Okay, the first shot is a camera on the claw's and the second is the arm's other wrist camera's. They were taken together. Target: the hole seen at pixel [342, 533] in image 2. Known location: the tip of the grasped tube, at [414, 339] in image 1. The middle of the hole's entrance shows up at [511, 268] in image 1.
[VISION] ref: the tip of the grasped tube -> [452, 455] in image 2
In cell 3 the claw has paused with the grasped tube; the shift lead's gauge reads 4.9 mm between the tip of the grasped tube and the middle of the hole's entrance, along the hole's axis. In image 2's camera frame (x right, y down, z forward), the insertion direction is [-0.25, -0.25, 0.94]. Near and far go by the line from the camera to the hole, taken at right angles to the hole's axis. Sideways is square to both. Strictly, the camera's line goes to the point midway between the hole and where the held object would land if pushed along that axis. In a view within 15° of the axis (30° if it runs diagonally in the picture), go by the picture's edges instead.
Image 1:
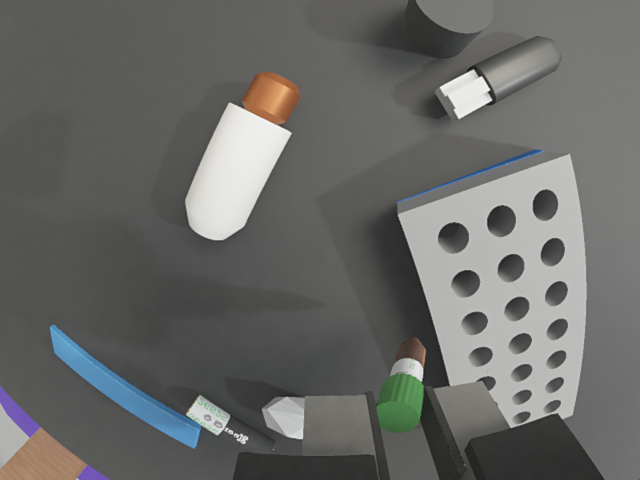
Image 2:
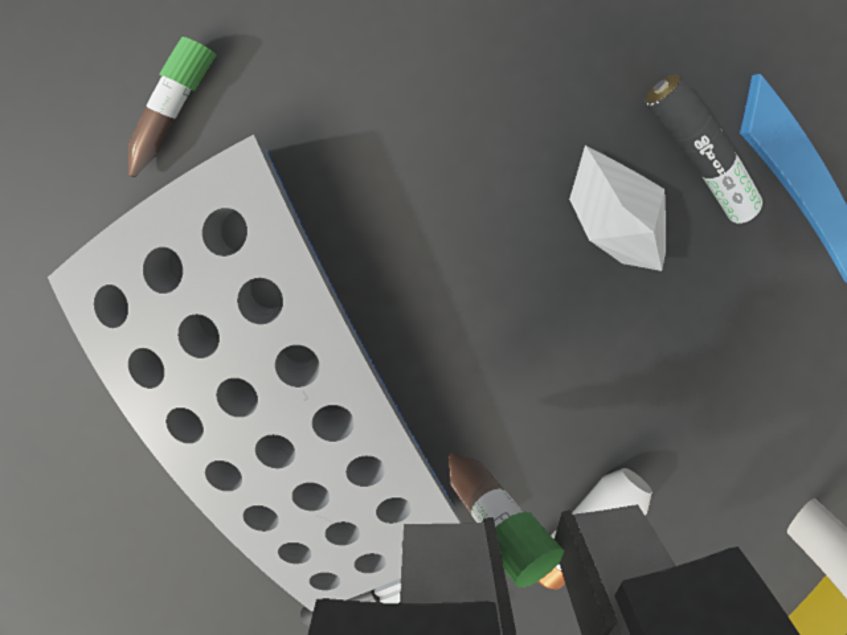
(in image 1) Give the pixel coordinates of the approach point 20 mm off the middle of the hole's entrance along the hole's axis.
[535, 299]

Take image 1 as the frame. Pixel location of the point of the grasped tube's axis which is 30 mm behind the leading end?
[400, 400]

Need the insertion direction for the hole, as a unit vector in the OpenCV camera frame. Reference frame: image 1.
[0.25, -0.32, 0.91]

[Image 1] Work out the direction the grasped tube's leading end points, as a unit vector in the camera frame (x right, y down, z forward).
[0.38, -0.21, 0.90]

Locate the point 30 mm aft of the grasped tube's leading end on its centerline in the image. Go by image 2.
[522, 545]

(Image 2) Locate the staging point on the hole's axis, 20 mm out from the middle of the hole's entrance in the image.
[350, 590]

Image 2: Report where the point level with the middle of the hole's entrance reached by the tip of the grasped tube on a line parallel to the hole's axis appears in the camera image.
[446, 445]

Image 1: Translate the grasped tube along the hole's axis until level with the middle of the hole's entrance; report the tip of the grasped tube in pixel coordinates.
[413, 331]

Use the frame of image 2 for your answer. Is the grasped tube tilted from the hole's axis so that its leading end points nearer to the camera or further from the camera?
nearer

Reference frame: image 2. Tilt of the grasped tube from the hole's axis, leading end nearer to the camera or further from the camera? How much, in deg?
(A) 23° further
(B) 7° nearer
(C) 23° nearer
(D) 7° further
B

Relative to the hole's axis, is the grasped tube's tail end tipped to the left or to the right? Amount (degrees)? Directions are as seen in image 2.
right, 7°

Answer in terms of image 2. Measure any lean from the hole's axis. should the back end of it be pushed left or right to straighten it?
left

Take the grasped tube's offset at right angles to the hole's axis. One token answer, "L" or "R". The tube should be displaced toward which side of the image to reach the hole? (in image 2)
L

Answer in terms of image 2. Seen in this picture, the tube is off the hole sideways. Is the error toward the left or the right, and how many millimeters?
Toward the right, 32.7 mm

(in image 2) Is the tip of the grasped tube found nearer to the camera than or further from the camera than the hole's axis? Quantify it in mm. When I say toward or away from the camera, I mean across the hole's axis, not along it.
nearer, 20.1 mm

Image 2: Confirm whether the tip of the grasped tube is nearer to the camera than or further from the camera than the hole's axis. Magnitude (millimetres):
nearer, 20.1 mm
